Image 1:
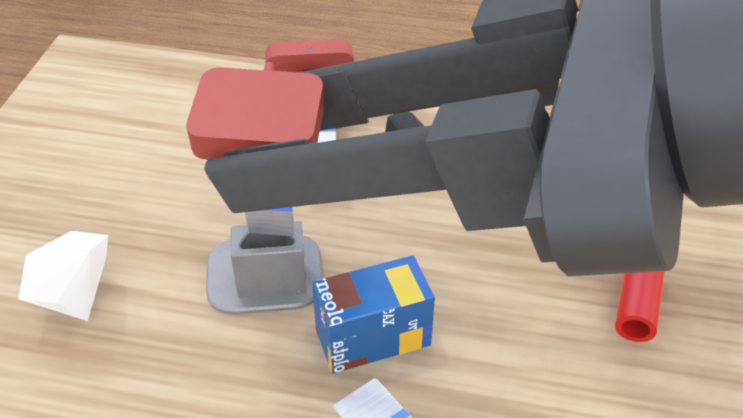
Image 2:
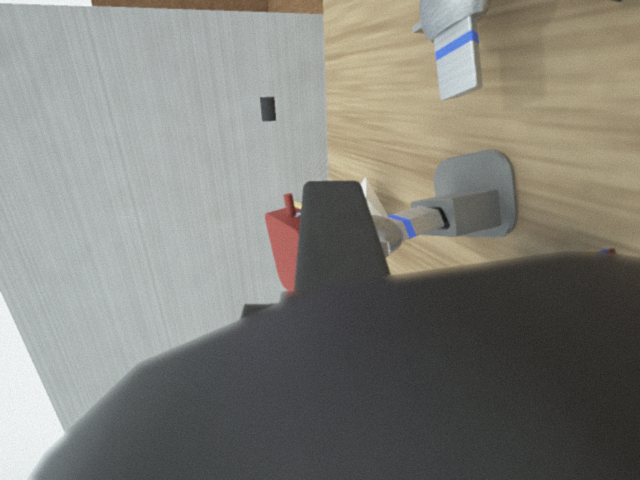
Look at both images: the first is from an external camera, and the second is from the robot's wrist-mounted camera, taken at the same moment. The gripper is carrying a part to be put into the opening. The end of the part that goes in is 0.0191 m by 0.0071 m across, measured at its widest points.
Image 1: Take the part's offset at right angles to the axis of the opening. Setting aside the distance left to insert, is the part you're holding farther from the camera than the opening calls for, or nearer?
Farther
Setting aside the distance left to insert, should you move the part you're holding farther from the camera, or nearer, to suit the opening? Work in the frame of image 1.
Nearer
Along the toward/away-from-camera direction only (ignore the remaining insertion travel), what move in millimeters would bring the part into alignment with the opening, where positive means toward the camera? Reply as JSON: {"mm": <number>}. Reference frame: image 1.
{"mm": 1.9}
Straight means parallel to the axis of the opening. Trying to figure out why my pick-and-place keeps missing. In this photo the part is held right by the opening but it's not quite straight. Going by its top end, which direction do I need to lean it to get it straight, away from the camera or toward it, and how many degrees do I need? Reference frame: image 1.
Away from the camera, 5°
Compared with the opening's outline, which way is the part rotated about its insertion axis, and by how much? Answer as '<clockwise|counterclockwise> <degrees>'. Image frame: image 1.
clockwise 11
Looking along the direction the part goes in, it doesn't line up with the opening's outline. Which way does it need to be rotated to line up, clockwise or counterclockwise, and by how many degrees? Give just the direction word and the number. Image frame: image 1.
counterclockwise 11
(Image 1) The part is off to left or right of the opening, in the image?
Right
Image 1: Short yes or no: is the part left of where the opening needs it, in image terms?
No
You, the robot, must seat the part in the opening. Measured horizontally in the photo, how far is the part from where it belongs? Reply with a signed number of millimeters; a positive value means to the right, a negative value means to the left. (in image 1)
+2.9 mm
